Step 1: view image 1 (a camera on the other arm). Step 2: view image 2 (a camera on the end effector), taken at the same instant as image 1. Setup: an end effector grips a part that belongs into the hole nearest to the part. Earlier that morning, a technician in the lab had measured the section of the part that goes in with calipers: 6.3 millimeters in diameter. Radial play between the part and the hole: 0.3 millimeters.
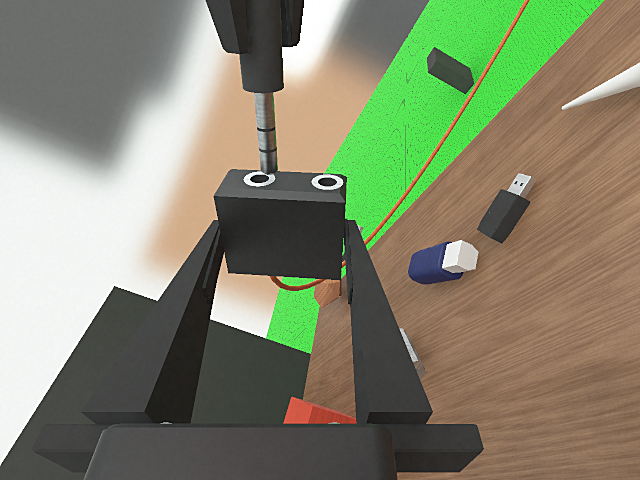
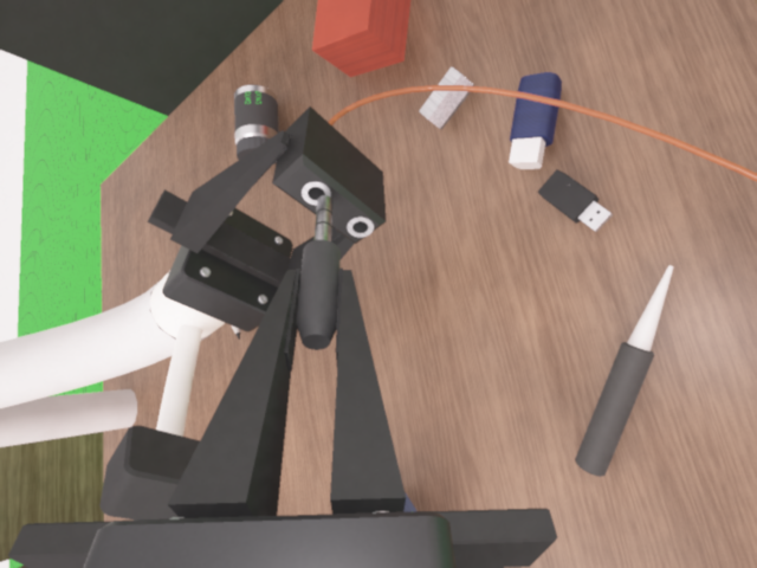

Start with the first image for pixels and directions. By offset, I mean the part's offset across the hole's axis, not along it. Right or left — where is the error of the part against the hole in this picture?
Right
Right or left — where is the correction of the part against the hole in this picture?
Left
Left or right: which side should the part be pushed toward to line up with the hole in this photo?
left
